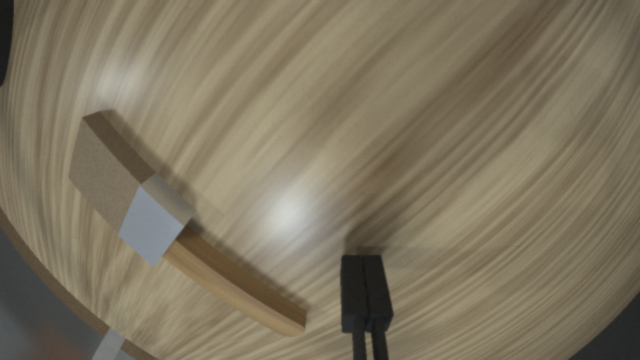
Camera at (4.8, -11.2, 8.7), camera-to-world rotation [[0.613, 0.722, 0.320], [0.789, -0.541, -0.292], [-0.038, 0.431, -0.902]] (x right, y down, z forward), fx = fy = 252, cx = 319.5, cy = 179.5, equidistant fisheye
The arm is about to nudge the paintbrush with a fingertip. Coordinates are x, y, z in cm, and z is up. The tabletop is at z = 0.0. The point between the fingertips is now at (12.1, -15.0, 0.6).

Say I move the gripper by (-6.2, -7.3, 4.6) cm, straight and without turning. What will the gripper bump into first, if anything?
Nothing
